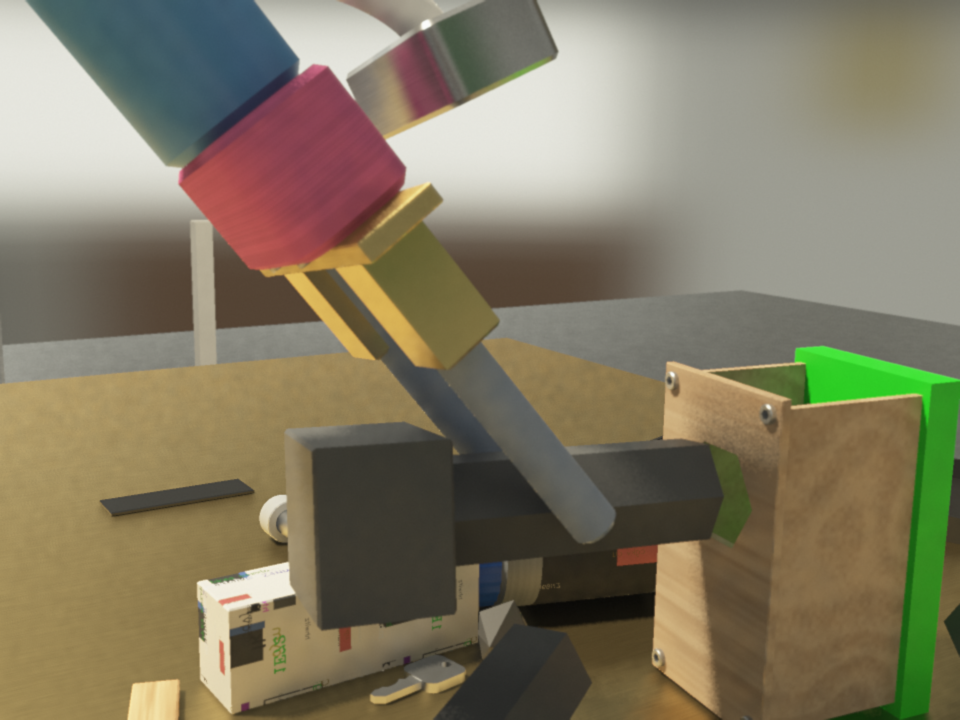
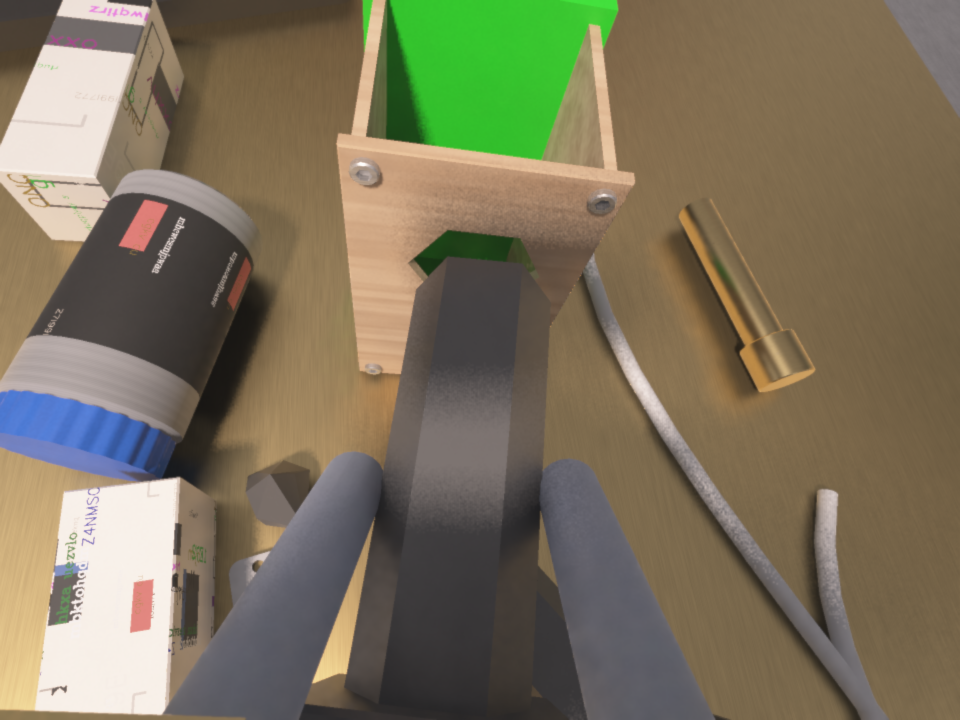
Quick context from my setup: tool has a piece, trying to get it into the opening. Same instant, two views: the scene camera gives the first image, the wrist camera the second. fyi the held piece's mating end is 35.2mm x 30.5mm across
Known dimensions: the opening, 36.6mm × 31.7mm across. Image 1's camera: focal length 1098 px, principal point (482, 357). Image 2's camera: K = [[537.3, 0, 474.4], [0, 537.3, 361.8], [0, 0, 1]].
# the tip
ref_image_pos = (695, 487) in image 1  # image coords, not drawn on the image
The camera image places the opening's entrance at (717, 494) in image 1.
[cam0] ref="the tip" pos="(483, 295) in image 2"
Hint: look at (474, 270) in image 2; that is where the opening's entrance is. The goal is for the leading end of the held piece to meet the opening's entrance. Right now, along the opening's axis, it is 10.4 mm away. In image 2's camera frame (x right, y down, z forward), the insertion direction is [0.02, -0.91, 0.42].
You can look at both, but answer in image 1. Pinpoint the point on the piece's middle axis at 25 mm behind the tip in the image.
(626, 493)

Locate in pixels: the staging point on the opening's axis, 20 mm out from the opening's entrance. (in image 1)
(666, 501)

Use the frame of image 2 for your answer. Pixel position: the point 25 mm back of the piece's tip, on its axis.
(473, 383)

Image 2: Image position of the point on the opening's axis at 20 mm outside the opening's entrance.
(473, 334)

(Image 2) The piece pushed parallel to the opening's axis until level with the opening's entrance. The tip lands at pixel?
(483, 262)

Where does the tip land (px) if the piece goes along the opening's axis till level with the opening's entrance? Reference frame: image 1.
(721, 484)

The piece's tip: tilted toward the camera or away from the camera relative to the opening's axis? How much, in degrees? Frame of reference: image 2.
1 degree away

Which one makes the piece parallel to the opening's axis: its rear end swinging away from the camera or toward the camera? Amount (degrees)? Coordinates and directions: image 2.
1 degree away

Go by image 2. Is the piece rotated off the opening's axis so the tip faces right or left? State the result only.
right

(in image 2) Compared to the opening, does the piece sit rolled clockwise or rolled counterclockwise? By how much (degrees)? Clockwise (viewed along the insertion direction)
8 degrees counterclockwise

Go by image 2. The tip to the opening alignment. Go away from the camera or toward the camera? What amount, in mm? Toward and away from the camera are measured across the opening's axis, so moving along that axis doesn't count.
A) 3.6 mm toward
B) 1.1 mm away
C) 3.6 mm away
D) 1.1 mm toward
C

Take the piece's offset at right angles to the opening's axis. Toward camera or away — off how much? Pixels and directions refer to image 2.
3.6 mm toward the camera.

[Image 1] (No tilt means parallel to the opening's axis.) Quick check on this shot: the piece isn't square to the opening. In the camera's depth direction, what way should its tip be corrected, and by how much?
Away from the camera, 4°

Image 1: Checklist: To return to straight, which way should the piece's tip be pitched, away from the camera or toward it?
The tip should be pitched 4° away from the camera.
